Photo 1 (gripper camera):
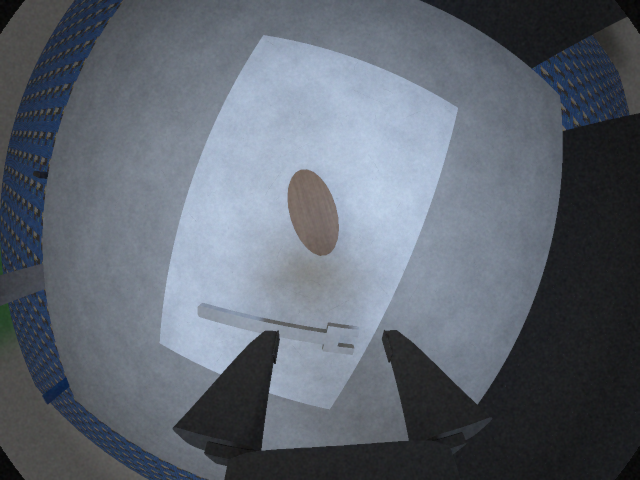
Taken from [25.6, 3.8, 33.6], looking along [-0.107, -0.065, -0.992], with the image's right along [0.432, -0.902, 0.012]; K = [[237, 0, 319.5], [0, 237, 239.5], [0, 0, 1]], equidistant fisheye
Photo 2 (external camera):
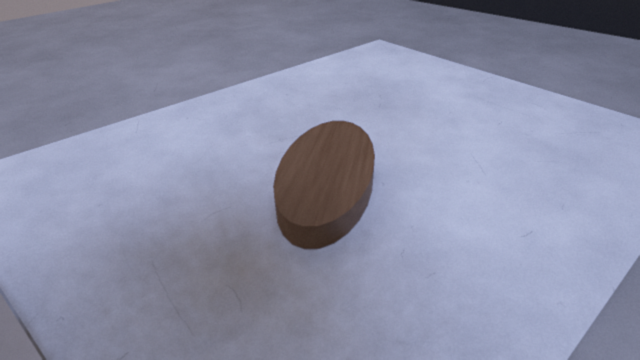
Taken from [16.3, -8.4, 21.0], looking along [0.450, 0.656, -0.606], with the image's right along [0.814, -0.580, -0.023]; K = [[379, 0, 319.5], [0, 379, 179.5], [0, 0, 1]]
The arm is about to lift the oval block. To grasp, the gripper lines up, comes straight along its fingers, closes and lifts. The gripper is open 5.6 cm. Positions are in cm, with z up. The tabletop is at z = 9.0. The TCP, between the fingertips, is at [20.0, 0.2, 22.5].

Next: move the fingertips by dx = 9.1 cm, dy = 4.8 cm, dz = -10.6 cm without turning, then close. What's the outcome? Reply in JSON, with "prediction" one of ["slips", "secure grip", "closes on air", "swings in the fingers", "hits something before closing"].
{"prediction": "closes on air"}
